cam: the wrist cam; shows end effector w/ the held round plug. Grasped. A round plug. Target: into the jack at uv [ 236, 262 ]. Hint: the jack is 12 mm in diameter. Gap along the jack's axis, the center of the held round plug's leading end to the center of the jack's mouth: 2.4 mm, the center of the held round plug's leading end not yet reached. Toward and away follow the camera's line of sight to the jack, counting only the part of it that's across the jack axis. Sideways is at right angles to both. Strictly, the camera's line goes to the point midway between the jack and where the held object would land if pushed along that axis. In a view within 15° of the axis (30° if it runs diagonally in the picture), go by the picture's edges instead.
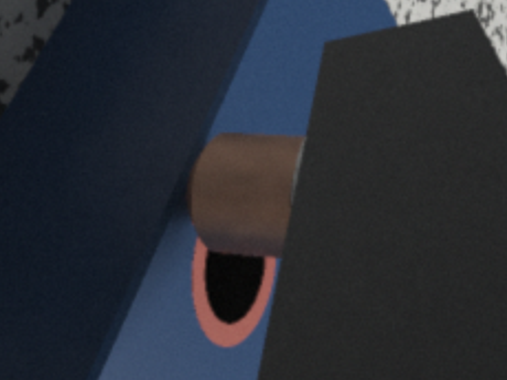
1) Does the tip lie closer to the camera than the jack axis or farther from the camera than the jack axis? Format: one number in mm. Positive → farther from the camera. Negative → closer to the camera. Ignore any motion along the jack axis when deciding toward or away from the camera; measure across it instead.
-10.3
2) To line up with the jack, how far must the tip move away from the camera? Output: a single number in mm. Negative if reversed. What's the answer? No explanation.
10.3
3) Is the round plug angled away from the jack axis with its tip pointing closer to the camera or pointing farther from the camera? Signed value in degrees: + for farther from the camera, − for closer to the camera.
-2
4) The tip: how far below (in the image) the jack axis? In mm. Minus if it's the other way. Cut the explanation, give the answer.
-6.6
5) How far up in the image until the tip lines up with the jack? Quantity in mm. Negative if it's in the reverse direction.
-6.6
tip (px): [208, 189]
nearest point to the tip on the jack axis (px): [255, 264]
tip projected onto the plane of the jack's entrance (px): [188, 188]
